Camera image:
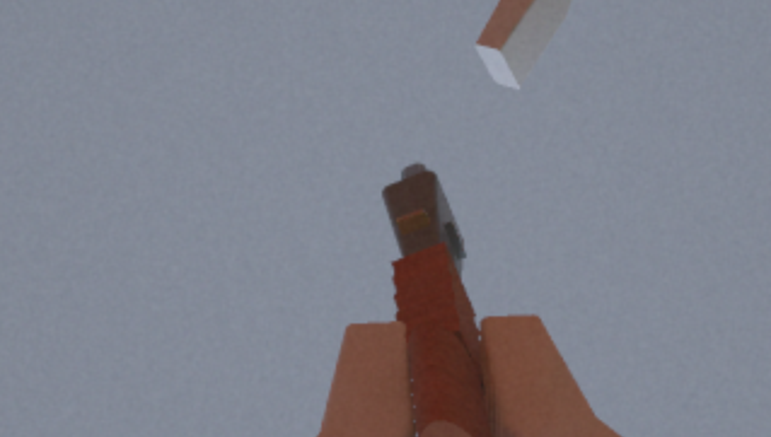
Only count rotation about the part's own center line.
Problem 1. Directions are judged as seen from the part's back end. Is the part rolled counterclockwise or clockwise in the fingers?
counterclockwise
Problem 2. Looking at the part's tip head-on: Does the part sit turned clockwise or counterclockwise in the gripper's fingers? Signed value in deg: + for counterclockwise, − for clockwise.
-20
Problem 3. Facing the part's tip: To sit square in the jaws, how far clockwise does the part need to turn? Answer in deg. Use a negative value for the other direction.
-20
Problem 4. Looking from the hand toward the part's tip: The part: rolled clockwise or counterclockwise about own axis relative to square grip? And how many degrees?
counterclockwise, 20°
